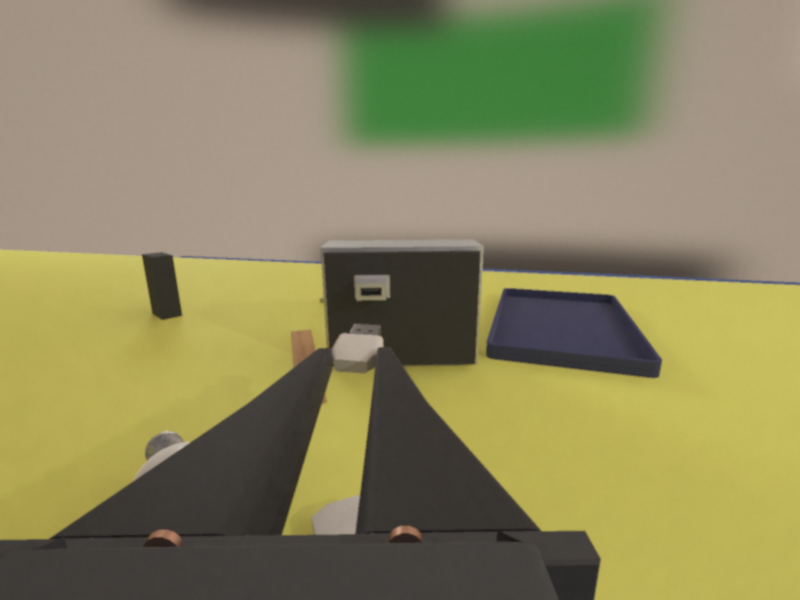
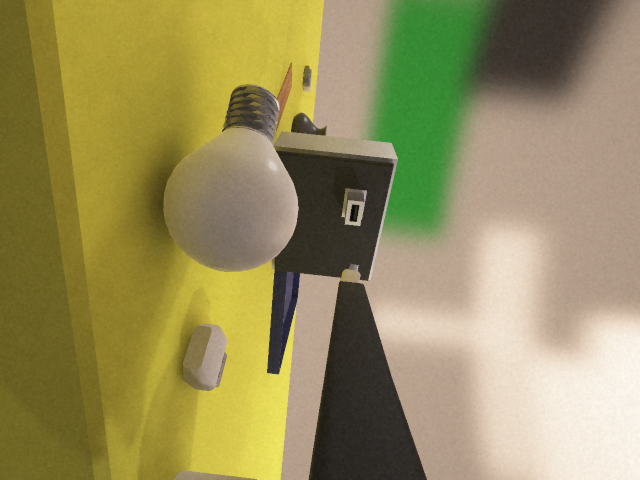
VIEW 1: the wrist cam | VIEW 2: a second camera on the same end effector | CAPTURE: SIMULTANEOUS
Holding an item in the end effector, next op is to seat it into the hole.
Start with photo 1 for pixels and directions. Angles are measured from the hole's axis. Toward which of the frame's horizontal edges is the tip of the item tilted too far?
Toward the top edge

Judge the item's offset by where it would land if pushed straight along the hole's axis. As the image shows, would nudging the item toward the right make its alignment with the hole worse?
Yes

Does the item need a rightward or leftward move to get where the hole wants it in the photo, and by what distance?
Leftward, 1.9 mm

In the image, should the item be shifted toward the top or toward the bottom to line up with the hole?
Toward the top

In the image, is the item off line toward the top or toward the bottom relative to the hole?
Toward the bottom

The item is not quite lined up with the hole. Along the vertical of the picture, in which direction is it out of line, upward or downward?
Downward

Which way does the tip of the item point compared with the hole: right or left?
Right

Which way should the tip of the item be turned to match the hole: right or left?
Left
